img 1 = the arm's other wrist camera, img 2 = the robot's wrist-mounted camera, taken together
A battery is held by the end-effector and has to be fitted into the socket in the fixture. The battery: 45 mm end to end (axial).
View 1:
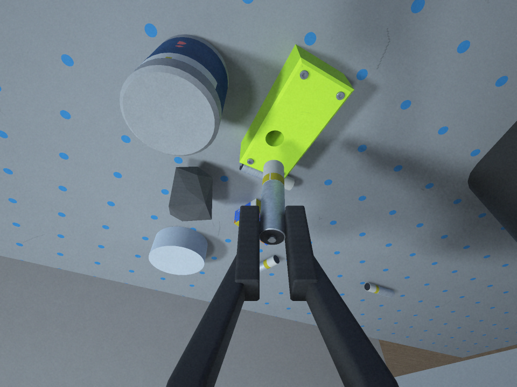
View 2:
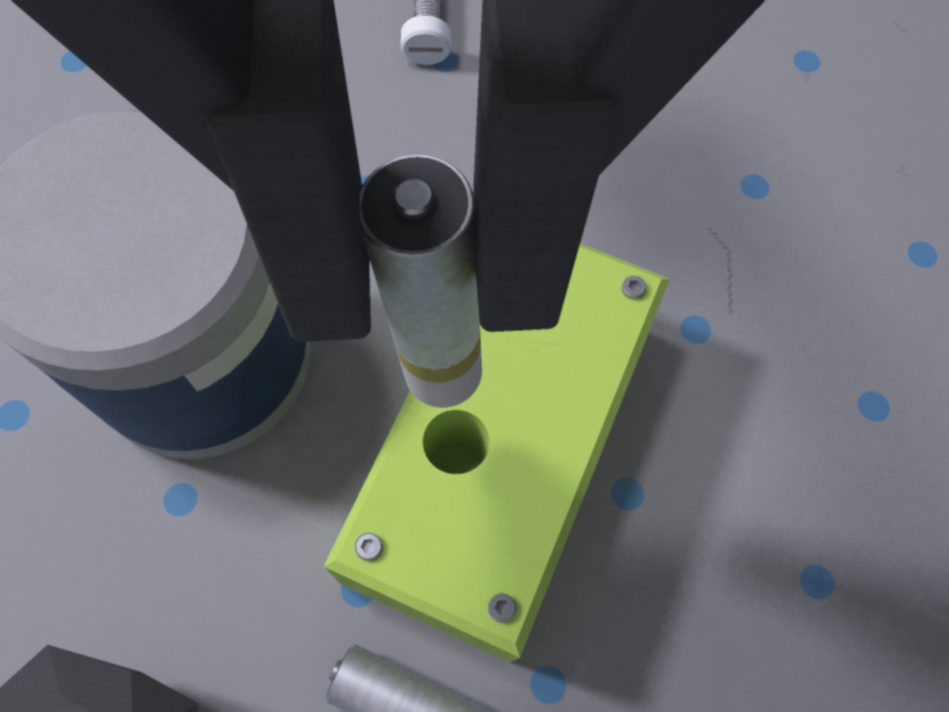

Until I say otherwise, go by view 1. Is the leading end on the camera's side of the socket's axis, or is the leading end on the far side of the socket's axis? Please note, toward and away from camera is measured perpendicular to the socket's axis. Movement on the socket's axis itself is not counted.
camera's side
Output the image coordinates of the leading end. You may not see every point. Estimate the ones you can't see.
(273,167)
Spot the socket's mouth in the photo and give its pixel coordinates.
(274,138)
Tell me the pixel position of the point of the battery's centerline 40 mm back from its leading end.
(272,229)
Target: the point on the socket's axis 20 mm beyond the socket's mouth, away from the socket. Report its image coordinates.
(276,158)
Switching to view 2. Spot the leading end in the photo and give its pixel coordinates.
(443,371)
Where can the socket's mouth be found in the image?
(456,441)
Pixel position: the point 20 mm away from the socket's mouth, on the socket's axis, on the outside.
(457,404)
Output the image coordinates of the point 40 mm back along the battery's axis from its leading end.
(418,224)
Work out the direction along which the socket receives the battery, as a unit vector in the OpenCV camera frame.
[-0.02, 0.36, 0.93]
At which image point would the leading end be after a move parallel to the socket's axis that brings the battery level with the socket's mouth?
(443,433)
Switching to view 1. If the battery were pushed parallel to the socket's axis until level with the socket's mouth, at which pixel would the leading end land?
(271,136)
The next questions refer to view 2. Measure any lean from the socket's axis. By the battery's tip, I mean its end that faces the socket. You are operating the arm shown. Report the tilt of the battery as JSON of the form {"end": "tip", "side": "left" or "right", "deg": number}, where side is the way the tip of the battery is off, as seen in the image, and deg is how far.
{"end": "tip", "side": "right", "deg": 3}
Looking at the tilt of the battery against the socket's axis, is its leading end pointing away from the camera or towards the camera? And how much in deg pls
0 deg
